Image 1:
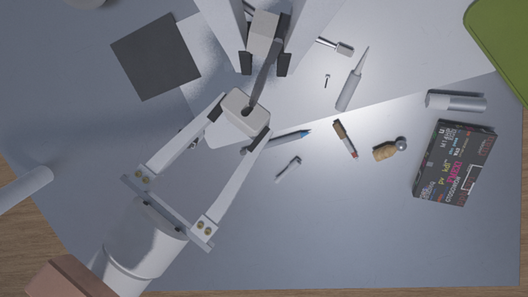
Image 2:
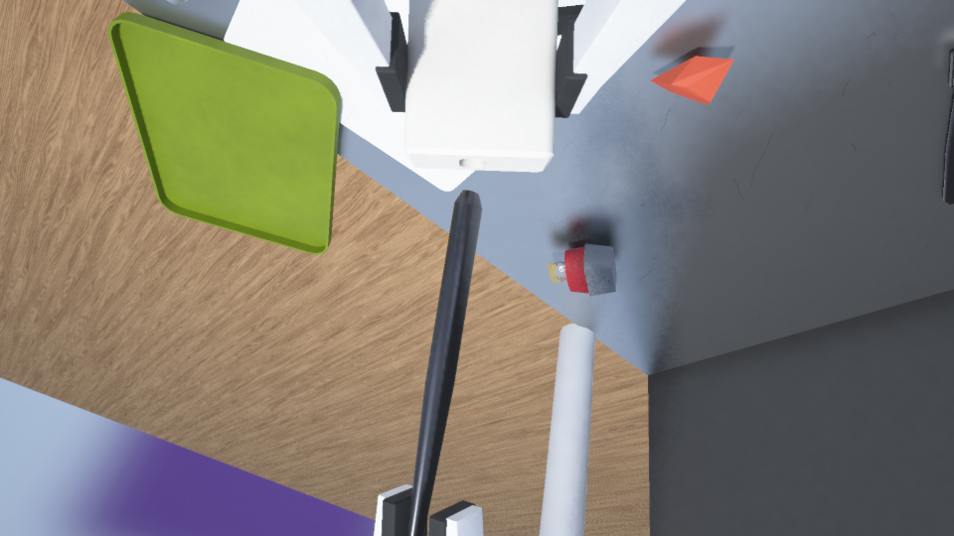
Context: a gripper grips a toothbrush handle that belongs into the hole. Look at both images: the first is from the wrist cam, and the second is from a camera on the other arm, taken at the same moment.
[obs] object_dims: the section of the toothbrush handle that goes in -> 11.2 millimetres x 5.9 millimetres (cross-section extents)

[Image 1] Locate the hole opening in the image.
[247, 109]
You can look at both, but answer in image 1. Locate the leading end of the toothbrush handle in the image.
[252, 101]
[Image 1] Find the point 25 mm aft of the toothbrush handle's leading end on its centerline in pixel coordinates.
[255, 94]
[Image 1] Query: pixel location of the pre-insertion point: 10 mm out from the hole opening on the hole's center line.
[246, 106]
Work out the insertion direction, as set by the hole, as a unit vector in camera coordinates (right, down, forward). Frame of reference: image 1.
[-0.02, 0.13, 0.99]
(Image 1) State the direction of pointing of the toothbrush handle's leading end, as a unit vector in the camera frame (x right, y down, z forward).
[-0.12, 0.05, 0.99]
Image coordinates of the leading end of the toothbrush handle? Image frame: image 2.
[470, 192]
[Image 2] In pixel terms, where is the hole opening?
[472, 163]
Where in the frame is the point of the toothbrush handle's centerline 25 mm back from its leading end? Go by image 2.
[456, 279]
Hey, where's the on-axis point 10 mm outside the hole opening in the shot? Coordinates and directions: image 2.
[471, 200]
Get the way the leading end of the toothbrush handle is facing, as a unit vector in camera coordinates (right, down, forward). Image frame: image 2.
[0.16, -0.99, 0.03]
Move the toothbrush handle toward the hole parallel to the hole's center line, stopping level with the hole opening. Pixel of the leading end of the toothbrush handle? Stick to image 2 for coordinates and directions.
[471, 168]
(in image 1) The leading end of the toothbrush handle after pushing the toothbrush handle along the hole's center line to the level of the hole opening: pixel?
[253, 103]
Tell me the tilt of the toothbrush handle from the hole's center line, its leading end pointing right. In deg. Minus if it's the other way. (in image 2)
7
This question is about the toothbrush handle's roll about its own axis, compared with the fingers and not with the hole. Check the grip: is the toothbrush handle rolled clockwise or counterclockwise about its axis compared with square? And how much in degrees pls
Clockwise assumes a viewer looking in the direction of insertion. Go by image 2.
13° clockwise
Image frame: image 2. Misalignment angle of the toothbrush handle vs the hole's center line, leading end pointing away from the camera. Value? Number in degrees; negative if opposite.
0
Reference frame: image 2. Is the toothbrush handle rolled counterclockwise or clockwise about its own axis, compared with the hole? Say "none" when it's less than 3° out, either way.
counterclockwise
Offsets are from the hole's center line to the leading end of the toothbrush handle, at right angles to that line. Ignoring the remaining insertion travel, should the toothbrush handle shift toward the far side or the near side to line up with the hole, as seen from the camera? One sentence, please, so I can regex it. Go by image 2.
It should shift toward the near side.
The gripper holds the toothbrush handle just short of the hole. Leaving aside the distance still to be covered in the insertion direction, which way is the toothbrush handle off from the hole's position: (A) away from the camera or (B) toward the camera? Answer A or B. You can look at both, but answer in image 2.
A
